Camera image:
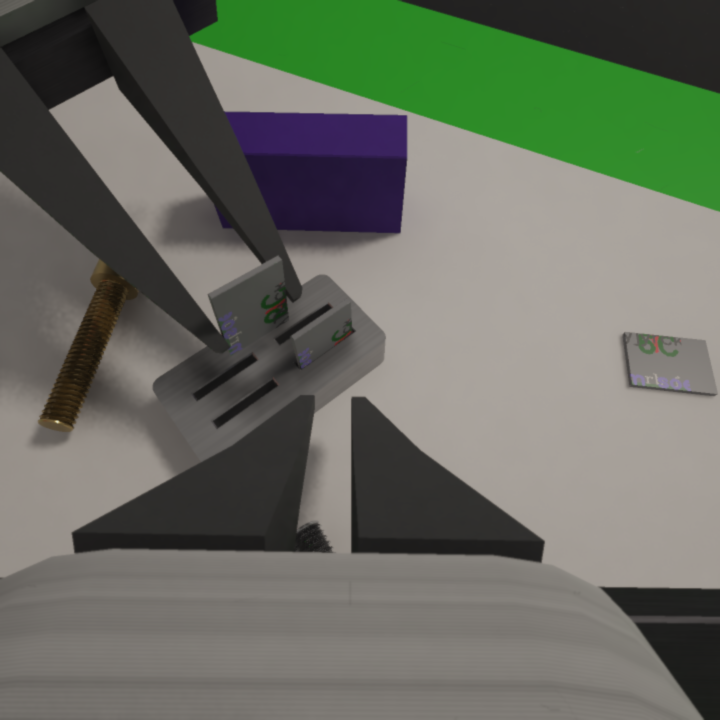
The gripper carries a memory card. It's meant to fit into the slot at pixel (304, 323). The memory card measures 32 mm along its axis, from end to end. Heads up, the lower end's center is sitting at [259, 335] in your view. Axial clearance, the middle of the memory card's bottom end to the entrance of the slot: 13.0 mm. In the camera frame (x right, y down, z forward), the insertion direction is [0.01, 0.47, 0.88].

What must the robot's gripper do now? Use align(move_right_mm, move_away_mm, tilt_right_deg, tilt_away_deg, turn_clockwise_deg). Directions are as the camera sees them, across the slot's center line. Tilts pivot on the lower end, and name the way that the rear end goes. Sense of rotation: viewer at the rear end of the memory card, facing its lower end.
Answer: align(16.9, 8.5, -4, -1, 0)
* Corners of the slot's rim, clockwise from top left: [274, 338], [327, 302], [333, 308], [279, 344]
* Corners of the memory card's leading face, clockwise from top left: [227, 352], [285, 316], [289, 320], [230, 356]
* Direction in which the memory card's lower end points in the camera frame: [-0.06, 0.50, 0.87]
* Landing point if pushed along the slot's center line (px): [265, 353]
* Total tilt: 4°
